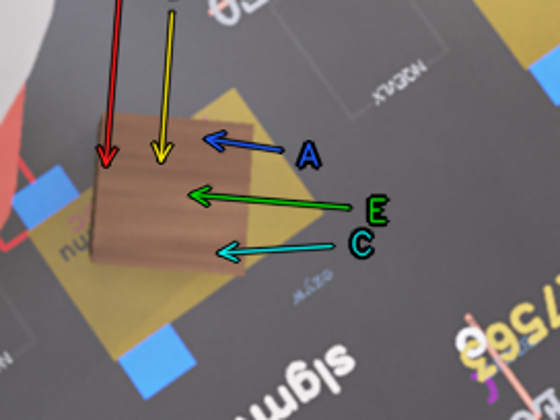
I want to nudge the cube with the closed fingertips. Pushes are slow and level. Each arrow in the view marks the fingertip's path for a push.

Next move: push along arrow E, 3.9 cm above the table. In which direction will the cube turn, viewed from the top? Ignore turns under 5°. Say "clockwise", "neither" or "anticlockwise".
neither
